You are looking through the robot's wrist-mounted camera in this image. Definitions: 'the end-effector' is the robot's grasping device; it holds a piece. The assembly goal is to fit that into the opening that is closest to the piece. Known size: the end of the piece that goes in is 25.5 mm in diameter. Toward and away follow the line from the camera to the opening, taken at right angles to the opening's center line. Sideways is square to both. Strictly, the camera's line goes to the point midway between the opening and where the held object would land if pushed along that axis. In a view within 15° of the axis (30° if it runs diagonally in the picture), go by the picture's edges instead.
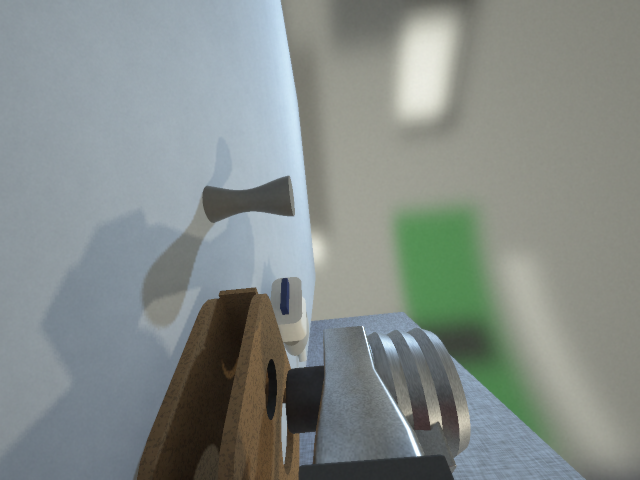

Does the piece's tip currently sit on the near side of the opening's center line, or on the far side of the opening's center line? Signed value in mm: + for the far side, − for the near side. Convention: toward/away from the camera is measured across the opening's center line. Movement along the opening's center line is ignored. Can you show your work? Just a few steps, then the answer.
Tip at [290, 399], opening at [271, 387]
Gap along the axis ≈ 9.5 mm
Pushed straight in, it lands at [269, 401]
Its miss has a component of 1.7 px to the near side
Scale that way ≈ 0.47 px/mm
Offset = 1.7 / 0.47 = 3.6 mm
So: -3.6
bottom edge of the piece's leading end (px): [290, 432]
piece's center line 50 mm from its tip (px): [397, 388]
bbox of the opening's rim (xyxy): [265, 359, 276, 420]
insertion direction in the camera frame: [-0.99, 0.10, 0.00]
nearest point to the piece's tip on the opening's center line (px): [290, 385]
